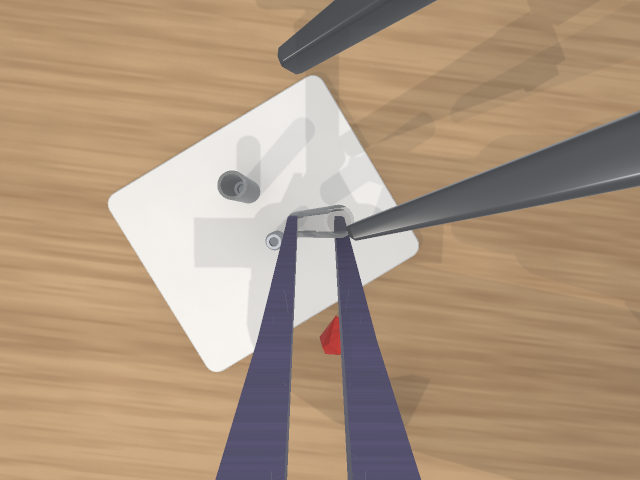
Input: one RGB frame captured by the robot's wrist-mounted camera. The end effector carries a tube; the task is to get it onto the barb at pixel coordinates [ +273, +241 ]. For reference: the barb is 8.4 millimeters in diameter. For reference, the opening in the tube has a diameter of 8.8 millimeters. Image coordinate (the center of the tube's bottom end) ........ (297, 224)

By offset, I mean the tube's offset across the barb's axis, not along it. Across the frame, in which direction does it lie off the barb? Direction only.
right
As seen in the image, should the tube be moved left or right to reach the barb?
Left
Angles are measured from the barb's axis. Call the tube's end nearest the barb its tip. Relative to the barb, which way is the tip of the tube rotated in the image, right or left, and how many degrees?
Left, 20 degrees
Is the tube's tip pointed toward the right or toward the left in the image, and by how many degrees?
Toward the left, 20°
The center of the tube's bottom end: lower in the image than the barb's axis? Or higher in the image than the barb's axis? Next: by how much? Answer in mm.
8 mm higher
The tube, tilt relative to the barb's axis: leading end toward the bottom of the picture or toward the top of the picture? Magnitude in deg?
2° down
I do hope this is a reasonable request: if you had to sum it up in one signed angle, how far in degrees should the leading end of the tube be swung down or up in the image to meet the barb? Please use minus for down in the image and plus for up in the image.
+2°
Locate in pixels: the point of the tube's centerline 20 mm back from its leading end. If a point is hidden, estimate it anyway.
(313, 223)
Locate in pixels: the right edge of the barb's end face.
(281, 241)
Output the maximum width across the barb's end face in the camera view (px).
15
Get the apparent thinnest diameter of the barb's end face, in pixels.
15
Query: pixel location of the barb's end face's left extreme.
(266, 241)
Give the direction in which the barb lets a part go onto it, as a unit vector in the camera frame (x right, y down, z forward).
[-0.02, -0.03, 1.00]
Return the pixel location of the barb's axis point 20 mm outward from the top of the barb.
(269, 244)
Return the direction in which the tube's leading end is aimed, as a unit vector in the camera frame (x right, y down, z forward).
[-0.36, 0.01, 0.93]
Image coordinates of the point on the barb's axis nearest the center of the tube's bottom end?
(273, 242)
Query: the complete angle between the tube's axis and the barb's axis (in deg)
20
